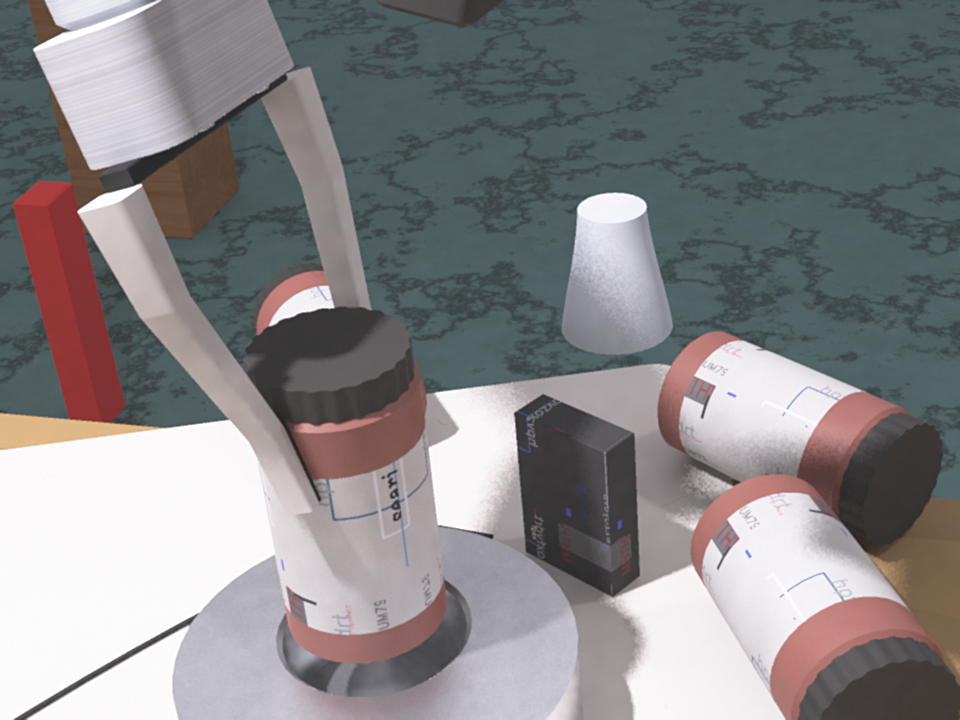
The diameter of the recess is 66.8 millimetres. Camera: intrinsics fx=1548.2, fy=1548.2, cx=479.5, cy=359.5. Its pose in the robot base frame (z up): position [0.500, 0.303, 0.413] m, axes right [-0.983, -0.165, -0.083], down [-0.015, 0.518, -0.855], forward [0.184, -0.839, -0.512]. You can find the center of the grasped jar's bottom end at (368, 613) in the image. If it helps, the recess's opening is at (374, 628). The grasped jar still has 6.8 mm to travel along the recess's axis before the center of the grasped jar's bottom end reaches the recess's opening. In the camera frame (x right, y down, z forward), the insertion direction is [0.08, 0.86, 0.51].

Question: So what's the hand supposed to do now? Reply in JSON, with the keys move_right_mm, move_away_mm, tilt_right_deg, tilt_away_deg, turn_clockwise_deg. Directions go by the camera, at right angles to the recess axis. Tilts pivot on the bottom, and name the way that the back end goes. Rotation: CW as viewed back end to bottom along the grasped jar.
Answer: {"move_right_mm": 1.2, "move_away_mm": -0.7, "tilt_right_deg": 0, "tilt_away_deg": 0, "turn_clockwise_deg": 0}

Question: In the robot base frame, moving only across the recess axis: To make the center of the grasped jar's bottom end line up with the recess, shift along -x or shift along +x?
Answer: -x

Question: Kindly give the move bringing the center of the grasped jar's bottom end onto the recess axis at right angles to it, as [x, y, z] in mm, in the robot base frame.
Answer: [-1.4, 0.3, 0.0]
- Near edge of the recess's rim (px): (383, 690)
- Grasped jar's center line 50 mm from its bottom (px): (350, 500)
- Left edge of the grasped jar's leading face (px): (294, 625)
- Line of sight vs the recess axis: 50 deg
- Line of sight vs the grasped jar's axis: 51 deg
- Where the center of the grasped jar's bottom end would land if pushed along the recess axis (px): (370, 627)
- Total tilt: 0 deg
